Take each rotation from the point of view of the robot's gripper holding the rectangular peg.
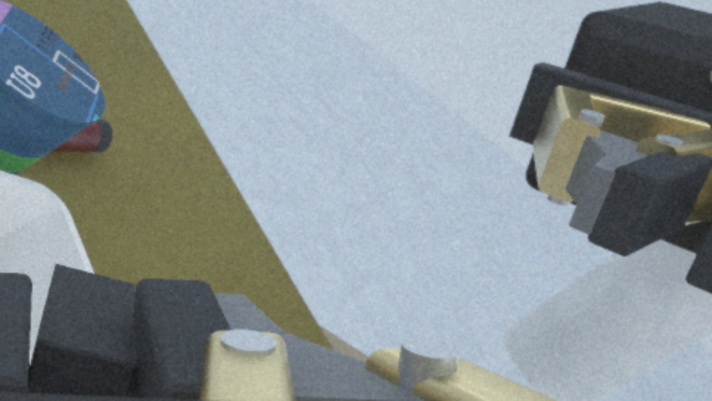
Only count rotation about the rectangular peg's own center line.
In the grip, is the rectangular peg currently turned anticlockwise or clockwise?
Clockwise
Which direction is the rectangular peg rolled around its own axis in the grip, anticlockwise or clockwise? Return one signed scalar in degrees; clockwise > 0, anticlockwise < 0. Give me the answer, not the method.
11.5
